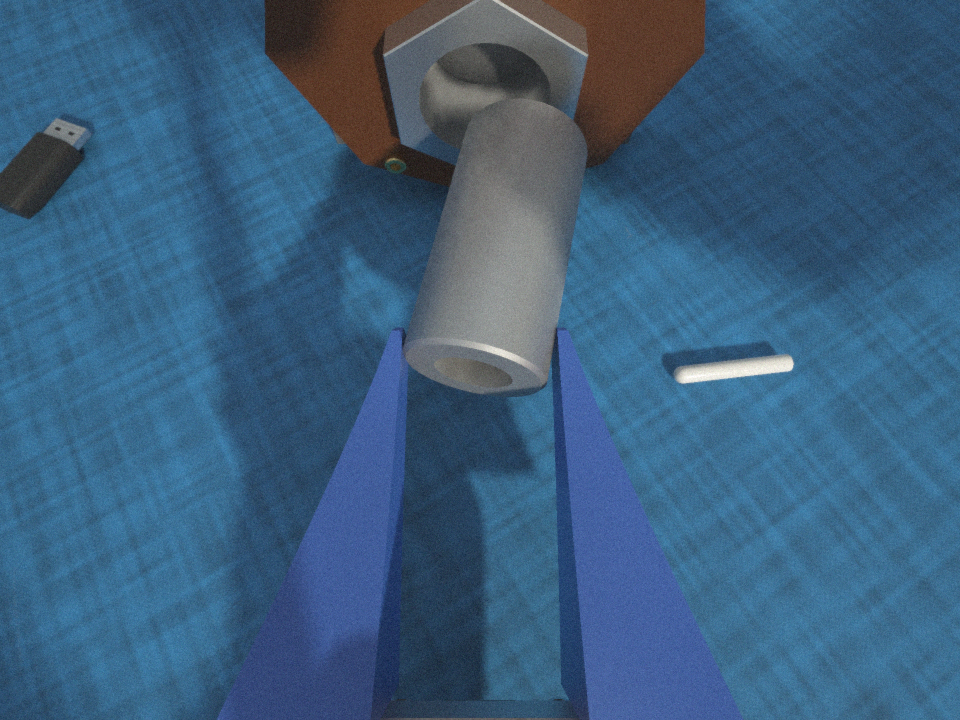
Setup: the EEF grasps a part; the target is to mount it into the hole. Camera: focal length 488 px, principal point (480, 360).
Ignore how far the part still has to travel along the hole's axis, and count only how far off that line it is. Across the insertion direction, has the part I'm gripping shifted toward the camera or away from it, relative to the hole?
It has shifted away from the camera.
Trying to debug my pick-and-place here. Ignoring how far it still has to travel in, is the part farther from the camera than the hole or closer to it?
Farther
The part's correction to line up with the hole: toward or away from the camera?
Toward
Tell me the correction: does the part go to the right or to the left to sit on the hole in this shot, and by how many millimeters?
To the left, 10.1 millimeters
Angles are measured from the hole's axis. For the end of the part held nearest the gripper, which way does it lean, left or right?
left
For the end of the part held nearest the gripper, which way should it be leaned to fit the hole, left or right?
right
